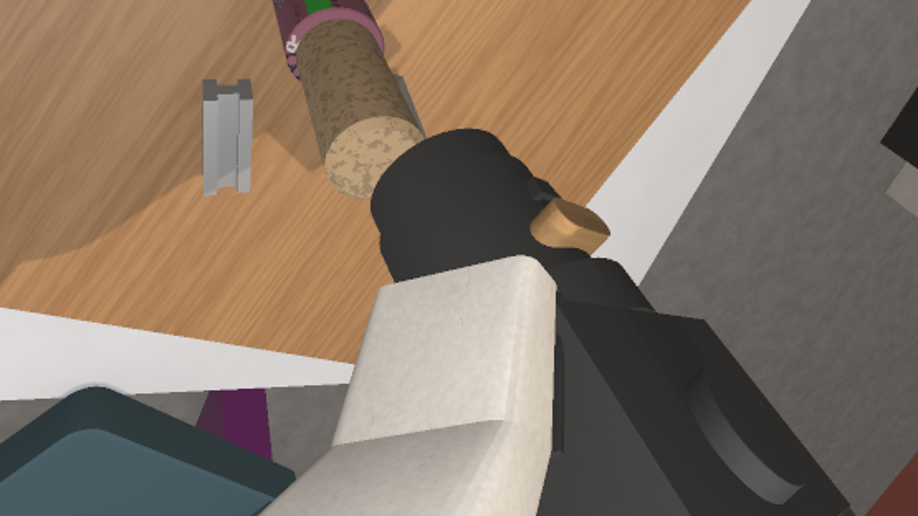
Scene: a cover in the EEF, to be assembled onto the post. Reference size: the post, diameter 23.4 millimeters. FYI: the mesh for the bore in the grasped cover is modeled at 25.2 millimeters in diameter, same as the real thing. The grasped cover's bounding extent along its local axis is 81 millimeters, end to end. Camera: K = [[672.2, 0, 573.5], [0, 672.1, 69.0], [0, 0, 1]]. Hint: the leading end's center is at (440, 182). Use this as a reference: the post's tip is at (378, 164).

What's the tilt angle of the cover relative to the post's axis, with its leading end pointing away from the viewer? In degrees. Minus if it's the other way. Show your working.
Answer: If it were straight, the cover would be seen about 41° from end-on
It's seen about 53° from end-on
Its tail end leans 53 - 41 = 12° away from the viewer, so its leading end points toward the viewer
Answer: -12
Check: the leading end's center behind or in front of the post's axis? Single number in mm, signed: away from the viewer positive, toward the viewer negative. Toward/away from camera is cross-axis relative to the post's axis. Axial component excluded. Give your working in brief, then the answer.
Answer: Leading end at (440, 182), post at (378, 164)
Gap along the axis ≈ 25.4 mm
Pushed straight on, it lands at (409, 116)
Its miss has a component of 31.9 px toward the viewer
Scale that way ≈ 3.5 px/mm
Offset = 31.9 / 3.5 = 9.1 mm
Answer: -9.1
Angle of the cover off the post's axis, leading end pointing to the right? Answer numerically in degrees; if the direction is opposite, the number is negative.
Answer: -4
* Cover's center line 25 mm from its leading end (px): (498, 281)
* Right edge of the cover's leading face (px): (504, 149)
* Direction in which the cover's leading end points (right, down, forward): [-0.52, -0.59, 0.61]
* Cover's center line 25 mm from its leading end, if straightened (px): (482, 270)
